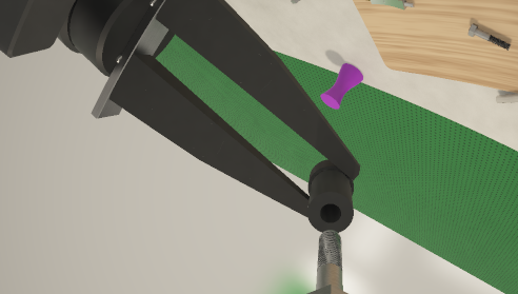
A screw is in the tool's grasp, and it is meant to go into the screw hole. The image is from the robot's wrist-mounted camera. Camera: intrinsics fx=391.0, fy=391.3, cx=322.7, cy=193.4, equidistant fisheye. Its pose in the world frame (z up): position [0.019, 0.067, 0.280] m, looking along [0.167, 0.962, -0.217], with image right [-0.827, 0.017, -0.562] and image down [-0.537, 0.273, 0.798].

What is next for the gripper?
It's lined up and straight, so slide it straight in.

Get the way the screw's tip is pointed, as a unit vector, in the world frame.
[0.33, 0.79, -0.51]

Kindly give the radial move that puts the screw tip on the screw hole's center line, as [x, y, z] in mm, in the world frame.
[0.0, 0.0, 0.0]

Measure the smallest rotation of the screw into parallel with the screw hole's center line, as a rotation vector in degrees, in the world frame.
[0, 0, 0]

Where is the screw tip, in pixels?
(330, 239)

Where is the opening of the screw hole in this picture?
(330, 213)

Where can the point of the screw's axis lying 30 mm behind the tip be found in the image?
(329, 288)

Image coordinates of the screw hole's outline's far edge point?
(330, 223)

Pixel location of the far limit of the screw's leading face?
(330, 248)

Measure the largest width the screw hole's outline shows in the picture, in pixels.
21 px

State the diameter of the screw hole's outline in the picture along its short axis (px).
19 px

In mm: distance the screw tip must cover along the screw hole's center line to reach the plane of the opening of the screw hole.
21.7 mm

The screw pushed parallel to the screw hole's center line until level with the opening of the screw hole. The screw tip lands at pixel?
(330, 213)

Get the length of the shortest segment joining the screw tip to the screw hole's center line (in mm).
0.0 mm
